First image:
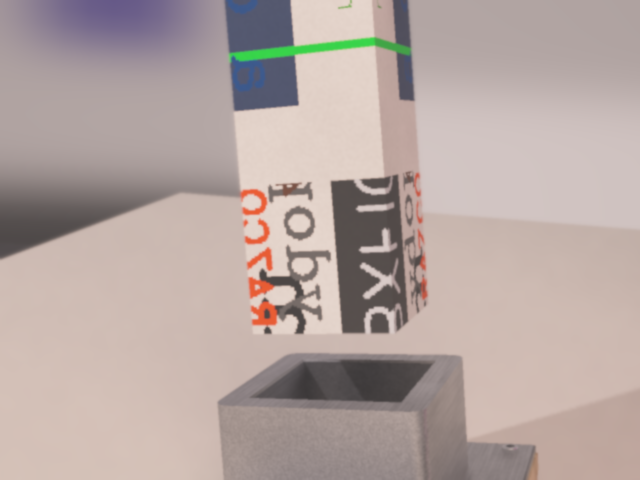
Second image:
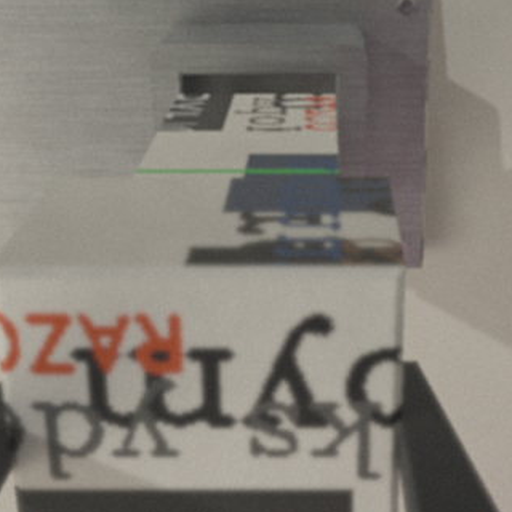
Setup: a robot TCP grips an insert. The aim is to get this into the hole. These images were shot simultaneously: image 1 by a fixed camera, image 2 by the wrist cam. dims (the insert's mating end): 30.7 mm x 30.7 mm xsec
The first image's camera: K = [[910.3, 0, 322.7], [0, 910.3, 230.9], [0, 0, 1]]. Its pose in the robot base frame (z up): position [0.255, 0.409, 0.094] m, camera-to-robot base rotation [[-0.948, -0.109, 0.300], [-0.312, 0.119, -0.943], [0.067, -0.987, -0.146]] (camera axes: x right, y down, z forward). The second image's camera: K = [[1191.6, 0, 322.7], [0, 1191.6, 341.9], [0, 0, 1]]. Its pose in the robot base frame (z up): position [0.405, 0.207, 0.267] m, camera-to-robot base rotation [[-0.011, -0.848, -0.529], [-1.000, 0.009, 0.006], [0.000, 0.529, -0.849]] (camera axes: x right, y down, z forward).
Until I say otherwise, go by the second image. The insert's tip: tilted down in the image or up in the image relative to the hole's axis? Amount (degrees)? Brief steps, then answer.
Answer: Tip at [258, 171]
50 mm back along its center line: [242, 251]
If it were straight, that would be at [242, 254]
The difference has a component of 2.6 px up in the image
At about 5.83 px/mm, that's 2.6 / 5.83 = 0.4 mm
Its rear end leans asin(0.4 / 50) = 0° that way
Final answer: 0°

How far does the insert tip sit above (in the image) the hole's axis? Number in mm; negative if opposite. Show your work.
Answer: Tip at [258, 171], hole at [260, 151]
Gap along the axis ≈ 13.5 mm
Pushed straight in, it lands at [261, 153]
Its miss has a component of 1.9 px down in the image
Scale that way ≈ 4.64 px/mm
Offset = 1.9 / 4.64 = 0.4 mm
Final answer: -0.4

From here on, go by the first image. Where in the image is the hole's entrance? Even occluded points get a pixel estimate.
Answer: [346, 378]

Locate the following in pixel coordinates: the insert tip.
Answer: [344, 318]

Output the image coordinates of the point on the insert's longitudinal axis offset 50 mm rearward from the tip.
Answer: [327, 88]

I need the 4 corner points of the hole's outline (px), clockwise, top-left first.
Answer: [251, 397], [303, 359], [433, 361], [399, 401]

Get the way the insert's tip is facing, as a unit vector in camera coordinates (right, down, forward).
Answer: [0.08, 0.99, 0.10]

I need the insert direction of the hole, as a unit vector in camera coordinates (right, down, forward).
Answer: [0.07, 0.99, 0.10]

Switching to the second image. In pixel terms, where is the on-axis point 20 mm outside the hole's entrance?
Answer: [255, 178]

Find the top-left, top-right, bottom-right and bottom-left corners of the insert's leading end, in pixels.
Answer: [178, 94], [334, 94], [334, 243], [185, 243]

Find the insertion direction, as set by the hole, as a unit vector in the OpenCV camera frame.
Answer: [0.00, -0.40, 0.92]

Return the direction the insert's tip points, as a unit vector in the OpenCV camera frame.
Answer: [0.00, -0.39, 0.92]

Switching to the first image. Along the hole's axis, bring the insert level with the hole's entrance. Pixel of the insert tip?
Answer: [348, 378]

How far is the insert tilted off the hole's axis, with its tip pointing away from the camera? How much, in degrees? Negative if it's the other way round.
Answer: 0
